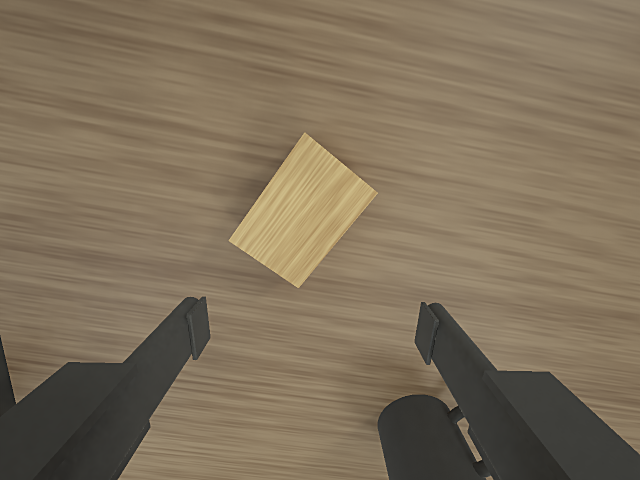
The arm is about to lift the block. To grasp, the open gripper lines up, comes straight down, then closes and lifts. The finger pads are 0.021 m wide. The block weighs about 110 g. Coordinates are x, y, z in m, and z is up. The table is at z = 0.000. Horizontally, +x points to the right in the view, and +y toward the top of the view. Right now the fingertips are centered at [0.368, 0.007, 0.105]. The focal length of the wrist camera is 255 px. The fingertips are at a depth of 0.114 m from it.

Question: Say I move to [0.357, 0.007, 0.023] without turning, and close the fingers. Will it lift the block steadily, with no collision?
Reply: No

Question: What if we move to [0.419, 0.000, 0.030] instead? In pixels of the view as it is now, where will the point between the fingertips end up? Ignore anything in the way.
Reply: [383, 266]

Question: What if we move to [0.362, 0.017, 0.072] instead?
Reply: [302, 268]

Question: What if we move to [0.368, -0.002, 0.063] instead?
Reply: [314, 291]

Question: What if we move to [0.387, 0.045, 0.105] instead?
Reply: [359, 237]

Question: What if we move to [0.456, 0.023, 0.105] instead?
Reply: [517, 287]

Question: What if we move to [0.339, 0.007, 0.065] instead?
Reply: [265, 279]

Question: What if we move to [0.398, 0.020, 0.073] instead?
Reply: [368, 263]

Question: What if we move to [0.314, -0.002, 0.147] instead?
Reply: [130, 430]
